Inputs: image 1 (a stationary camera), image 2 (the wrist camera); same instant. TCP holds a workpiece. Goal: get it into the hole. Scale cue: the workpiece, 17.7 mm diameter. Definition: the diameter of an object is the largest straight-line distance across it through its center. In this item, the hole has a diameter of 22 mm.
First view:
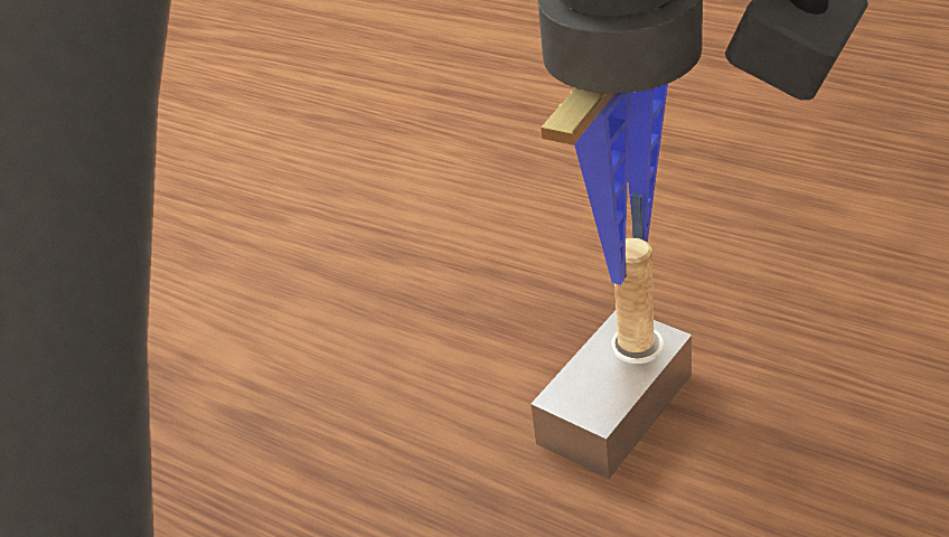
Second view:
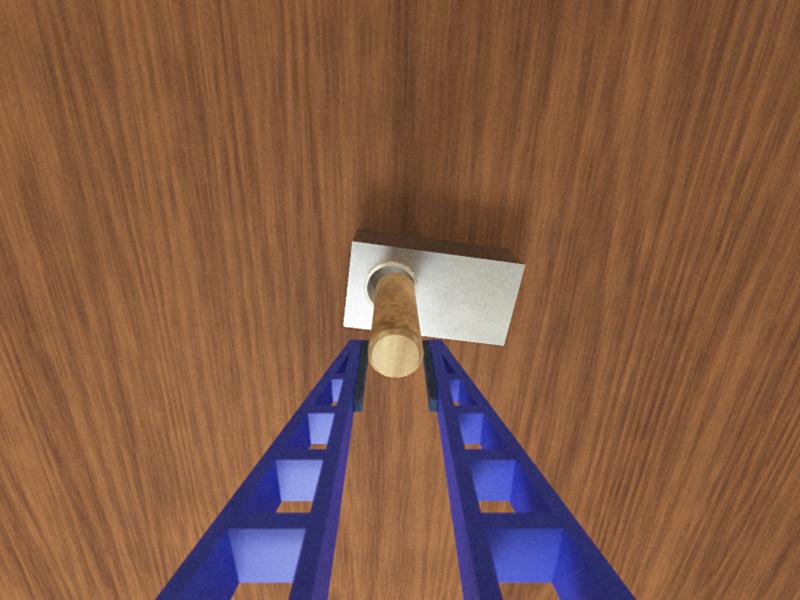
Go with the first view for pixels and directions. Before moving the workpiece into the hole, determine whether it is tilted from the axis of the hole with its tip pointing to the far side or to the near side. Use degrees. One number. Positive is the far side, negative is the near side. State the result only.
0.1
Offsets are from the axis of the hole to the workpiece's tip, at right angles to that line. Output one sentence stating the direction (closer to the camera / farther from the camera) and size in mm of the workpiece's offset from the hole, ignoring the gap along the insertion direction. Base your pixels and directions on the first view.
The workpiece is 2 mm closer to the camera.
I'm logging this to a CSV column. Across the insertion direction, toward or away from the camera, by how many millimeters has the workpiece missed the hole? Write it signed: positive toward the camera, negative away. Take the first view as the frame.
2
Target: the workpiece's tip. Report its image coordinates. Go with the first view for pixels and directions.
(635, 341)
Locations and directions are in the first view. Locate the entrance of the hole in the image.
(637, 342)
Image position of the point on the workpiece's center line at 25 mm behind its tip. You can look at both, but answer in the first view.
(634, 303)
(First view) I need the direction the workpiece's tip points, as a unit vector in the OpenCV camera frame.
[0.12, 0.76, 0.63]
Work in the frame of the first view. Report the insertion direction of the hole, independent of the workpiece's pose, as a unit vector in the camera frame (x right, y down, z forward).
[0.12, 0.77, 0.63]
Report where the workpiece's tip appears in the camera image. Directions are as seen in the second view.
(395, 290)
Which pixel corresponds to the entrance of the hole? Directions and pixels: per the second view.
(390, 288)
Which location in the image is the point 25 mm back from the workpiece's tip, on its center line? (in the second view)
(395, 312)
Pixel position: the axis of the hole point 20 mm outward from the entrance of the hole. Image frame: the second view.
(390, 305)
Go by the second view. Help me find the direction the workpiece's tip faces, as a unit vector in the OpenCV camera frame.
[0.00, -0.36, 0.93]
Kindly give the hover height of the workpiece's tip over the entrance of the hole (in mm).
2 mm
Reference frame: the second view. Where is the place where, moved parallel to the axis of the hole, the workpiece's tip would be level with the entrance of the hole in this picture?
(395, 288)
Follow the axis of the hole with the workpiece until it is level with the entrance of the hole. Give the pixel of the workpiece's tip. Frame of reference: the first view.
(635, 345)
